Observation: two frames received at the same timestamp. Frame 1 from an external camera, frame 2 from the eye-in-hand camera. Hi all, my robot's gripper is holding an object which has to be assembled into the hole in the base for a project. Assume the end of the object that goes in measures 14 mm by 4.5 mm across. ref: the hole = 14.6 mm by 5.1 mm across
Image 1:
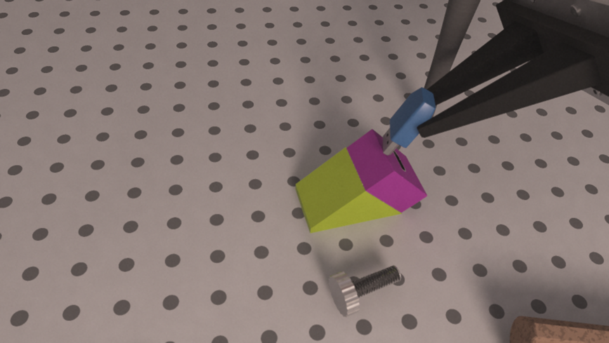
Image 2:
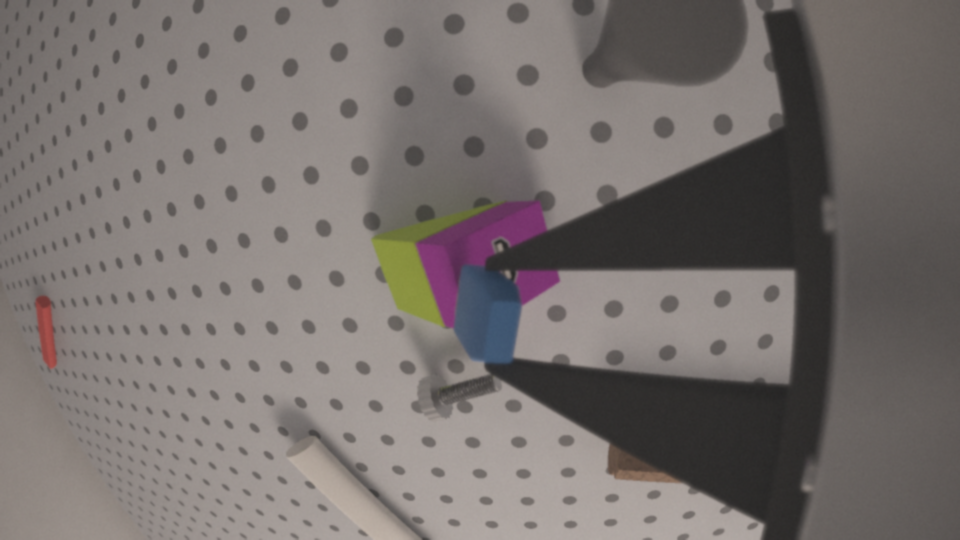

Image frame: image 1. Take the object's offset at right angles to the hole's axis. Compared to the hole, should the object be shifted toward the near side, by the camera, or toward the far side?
Toward the far side, 14.6 mm.

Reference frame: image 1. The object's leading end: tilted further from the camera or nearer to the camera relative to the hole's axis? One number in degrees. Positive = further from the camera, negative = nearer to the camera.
17

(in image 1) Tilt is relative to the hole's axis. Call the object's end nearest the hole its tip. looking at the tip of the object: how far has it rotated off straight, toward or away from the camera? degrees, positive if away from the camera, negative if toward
+17°

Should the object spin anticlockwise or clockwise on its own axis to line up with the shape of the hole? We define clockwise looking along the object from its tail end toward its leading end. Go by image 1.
Anticlockwise

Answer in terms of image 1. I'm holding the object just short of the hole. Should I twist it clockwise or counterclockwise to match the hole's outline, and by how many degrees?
Counterclockwise, 26 degrees.

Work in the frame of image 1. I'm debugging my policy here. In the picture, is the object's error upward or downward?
Upward

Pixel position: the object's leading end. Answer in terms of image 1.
(386, 146)

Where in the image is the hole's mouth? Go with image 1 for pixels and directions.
(398, 160)

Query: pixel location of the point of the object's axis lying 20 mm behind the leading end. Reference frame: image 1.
(411, 117)

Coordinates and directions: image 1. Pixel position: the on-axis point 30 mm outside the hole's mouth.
(448, 125)

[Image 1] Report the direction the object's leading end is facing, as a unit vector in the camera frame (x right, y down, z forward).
[-0.48, 0.65, 0.59]

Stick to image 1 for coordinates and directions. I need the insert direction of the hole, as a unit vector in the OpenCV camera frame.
[-0.75, 0.56, 0.36]

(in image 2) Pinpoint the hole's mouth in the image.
(506, 261)

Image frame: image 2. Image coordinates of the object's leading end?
(465, 290)

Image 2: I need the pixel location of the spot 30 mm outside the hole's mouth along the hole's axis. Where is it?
(581, 271)

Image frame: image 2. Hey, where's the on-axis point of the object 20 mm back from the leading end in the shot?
(486, 313)

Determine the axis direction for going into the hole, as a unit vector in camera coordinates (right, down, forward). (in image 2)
[-0.58, -0.09, 0.81]

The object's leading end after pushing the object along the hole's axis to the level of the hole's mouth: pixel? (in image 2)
(461, 289)

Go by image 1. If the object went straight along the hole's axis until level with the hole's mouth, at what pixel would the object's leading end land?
(383, 148)
